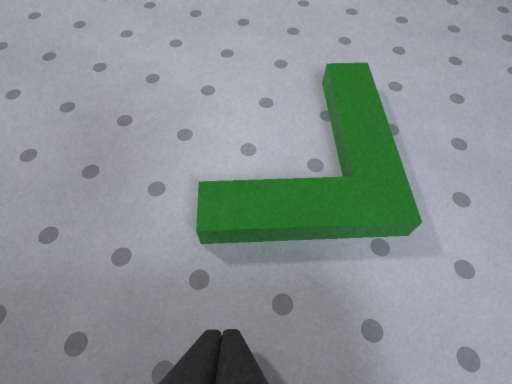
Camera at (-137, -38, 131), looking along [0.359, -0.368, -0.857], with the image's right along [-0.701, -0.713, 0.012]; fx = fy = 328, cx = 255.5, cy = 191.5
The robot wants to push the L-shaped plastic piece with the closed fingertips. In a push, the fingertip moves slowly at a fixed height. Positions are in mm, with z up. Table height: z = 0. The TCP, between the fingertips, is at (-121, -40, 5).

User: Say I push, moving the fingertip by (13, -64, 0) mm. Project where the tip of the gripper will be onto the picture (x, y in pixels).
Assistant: (313, 210)

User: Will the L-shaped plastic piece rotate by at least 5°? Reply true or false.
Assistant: false

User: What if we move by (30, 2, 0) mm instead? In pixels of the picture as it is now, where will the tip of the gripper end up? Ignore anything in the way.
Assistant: (165, 290)

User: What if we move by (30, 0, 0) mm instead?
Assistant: (169, 285)
